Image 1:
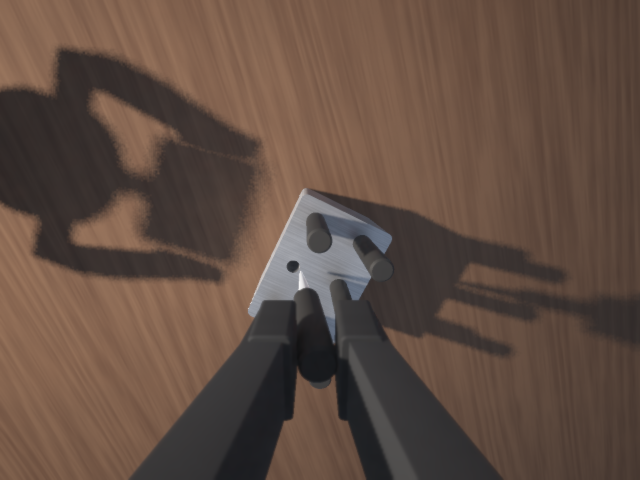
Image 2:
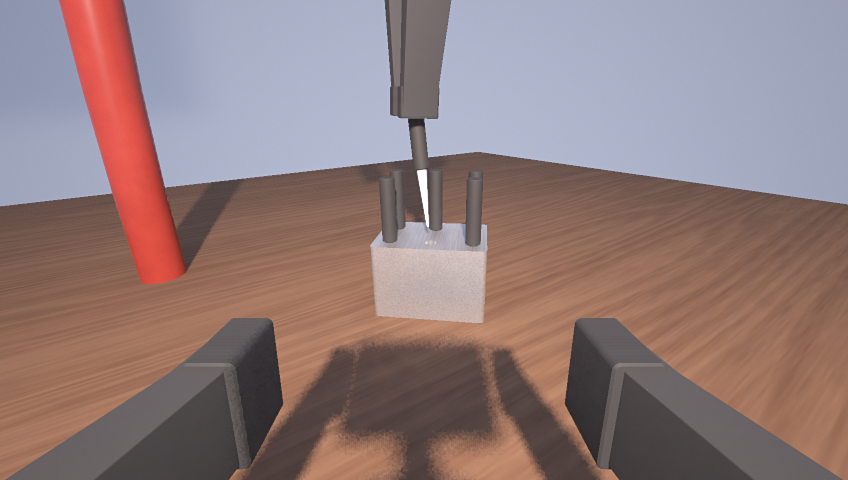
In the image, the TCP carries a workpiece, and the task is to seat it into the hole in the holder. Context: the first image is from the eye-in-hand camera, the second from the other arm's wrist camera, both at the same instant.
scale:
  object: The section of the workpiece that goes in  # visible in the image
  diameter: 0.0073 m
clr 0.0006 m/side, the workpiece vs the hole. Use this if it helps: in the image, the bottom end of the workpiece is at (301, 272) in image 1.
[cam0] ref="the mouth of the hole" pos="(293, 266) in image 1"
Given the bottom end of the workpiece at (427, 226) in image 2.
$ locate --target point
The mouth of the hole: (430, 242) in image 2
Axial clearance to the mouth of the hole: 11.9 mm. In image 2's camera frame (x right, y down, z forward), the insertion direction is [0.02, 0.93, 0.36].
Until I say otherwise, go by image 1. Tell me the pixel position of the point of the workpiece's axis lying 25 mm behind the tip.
(303, 285)
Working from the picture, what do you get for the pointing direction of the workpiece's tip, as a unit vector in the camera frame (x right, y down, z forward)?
[-0.10, -0.16, 0.98]
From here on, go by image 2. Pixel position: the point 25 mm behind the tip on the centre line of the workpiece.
(424, 194)
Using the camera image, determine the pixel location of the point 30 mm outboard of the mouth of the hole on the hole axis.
(430, 205)
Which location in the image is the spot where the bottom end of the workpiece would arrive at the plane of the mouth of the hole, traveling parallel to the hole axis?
(427, 240)
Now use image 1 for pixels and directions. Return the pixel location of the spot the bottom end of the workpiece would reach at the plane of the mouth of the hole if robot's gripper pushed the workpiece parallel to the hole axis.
(301, 265)
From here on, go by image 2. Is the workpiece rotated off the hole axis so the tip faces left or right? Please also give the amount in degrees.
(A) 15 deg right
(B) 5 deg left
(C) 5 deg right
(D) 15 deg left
C
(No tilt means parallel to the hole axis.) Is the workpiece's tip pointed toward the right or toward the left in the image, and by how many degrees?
Toward the right, 5°
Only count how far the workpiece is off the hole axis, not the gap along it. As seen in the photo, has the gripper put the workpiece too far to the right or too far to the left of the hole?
It has put it too far to the left.
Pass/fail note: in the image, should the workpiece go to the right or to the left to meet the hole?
To the right
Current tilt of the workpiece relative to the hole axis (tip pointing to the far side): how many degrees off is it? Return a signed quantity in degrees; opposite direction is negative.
-2
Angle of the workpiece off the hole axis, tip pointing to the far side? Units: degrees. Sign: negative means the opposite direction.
-2
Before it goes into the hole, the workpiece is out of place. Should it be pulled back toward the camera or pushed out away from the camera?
Pulled back
